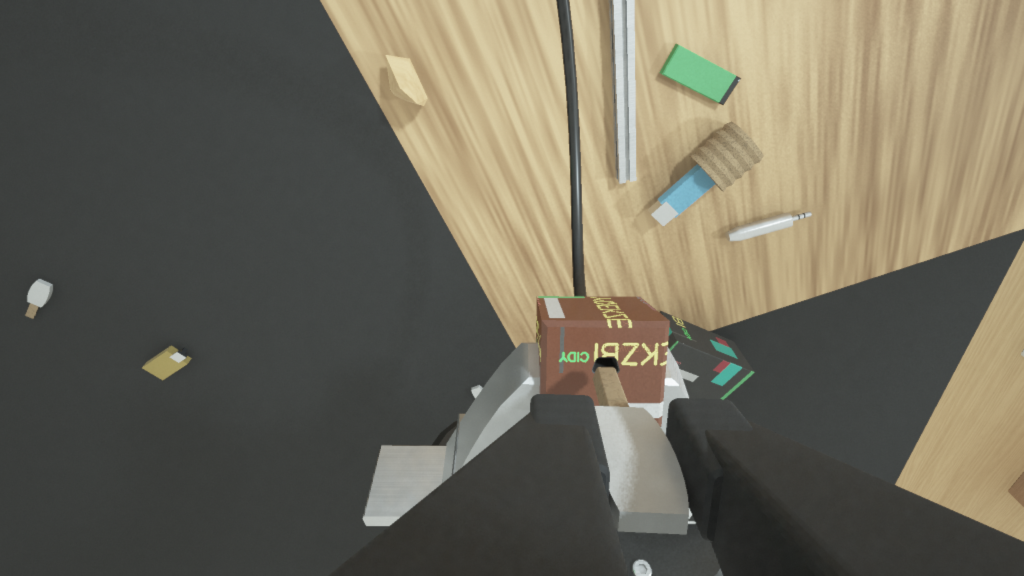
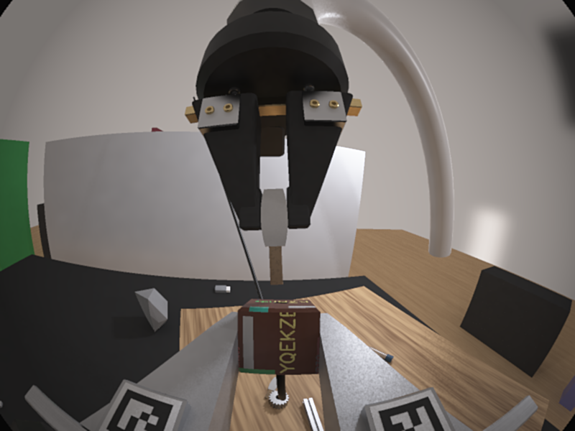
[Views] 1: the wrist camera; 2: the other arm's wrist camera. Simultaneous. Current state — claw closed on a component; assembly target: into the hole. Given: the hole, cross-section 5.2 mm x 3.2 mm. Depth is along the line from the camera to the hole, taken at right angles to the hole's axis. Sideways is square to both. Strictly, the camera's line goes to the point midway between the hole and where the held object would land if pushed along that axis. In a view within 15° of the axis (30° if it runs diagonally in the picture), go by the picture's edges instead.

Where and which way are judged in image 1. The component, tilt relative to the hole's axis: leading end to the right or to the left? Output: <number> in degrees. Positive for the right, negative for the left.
4
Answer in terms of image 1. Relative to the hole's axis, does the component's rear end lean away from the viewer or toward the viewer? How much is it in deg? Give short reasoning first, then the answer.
Leading end at (605, 373)
30 mm back along its center line: (640, 483)
If it were straight, that would be at (653, 470)
The difference has a component of 7.2 px away from the viewer
At about 7.39 px/mm, that's 7.2 / 7.39 = 1.0 mm
Its rear end leans asin(1.0 / 30) = 2° that way, so its leading end points toward the viewer
Answer: 2 degrees away
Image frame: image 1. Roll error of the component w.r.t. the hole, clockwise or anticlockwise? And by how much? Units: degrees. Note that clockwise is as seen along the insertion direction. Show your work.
Across its leading end, its midline runs from (592, 373) to (617, 373)
Matched to the hole, that would run from (592, 373) to (617, 373)
So it's rolled about 0°
Answer: 0 degrees
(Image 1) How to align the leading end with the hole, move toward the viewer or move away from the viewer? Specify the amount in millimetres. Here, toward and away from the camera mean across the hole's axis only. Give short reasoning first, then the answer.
Image 1: leading end at (605, 373), hole at (606, 365)
Image 2: leading end at (276, 284), hole at (280, 302)
Let g be the gap along the axis, d the offset away from image 1's camera, and s the offset to the right in image 1
s ≈ -0.8 mm
In image 1 it looks 1.3 mm out along the axis: 0.41 g + 0.91 d + 0.01 s = 1.3
In image 2 it looks 6.9 mm out along the axis: 0.99 g - 0.13 d + 0.07 s = 6.9
Solving: g = 6.8 mm, d = -1.6 mm
Answer: 1.6 mm away
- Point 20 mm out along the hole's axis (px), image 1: (630, 412)
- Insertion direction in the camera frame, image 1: [0.01, -0.20, 0.98]
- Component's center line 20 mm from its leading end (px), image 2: (274, 231)
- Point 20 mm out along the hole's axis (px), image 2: (281, 249)
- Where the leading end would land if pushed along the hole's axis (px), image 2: (276, 302)
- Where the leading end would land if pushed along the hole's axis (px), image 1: (598, 360)
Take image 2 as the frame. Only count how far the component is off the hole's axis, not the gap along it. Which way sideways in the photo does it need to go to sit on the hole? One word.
right
